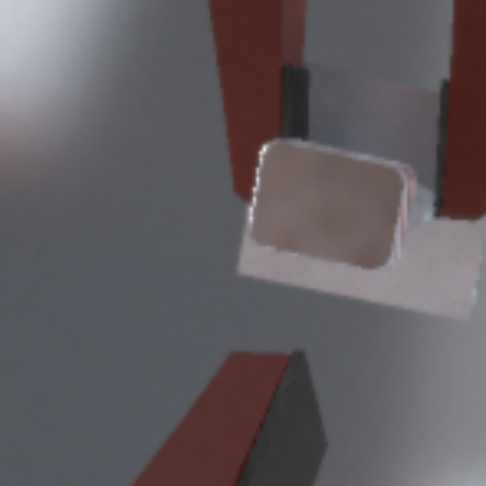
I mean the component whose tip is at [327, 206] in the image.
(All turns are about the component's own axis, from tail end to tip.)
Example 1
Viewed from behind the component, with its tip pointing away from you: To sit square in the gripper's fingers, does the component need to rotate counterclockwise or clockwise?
Clockwise

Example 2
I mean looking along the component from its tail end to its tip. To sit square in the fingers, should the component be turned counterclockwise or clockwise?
Clockwise

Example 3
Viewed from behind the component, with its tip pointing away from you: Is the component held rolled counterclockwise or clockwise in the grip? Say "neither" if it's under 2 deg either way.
Counterclockwise
